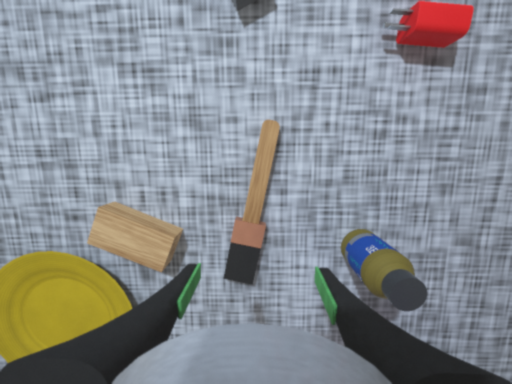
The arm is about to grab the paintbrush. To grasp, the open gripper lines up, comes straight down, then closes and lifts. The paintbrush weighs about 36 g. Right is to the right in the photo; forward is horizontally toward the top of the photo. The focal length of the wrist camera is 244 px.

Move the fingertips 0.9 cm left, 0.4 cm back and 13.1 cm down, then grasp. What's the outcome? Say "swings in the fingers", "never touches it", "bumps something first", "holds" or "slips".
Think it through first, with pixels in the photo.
Open fingertips: (221, 215) and (280, 217)
Their height above the table: 0.4 cm
Way in: clear.
The fingers overlap it by 0.9 cm from their tips.
Width at the pads: 2.7 cm
Once gripped, the pads press on it about 10° from head-on.
Weight: about 36 g
Center of mass: (251, 215), 0.5 cm horizontally from the middle of where it's gripped
The pads can hold that.
Answer: holds
